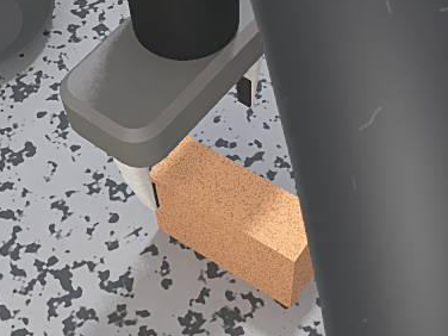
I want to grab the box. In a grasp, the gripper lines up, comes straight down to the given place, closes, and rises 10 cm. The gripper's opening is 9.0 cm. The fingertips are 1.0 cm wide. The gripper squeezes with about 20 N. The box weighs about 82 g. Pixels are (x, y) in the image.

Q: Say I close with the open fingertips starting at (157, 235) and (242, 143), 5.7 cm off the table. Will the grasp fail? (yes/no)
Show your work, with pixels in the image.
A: Way in: clear.
The fingers overlap it by 1.6 cm from their tips.
Width at the pads: 4.0 cm
Once gripped, the pads press on it head-on.
Weight: about 82 g
Center of mass: (237, 221), 2.8 cm horizontally from the middle of where it's gripped
The pads can hold that.
Answer: no
